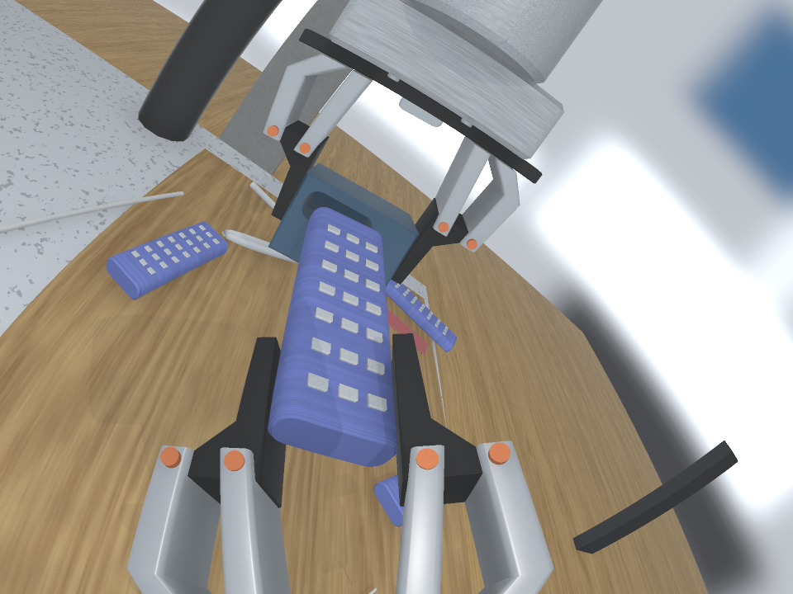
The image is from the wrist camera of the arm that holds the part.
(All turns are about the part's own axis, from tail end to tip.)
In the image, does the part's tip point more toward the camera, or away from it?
away

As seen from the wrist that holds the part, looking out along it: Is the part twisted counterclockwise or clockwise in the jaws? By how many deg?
clockwise, 30.7°

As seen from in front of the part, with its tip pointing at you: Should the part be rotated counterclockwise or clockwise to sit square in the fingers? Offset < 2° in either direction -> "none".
clockwise

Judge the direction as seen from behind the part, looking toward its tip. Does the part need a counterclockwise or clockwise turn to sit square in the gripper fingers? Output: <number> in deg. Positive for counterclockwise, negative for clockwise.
30.7
